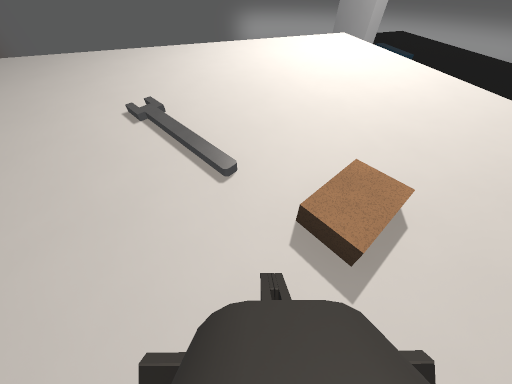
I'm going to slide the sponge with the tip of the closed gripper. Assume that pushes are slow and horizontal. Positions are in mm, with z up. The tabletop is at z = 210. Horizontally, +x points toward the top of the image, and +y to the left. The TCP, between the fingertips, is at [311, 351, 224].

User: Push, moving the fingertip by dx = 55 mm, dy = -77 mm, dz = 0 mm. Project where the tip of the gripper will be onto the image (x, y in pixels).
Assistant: [356, 219]

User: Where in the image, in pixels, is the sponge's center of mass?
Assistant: [354, 205]

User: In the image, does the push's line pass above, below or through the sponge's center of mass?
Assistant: Below it

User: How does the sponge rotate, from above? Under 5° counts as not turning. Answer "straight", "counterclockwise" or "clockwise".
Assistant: counterclockwise
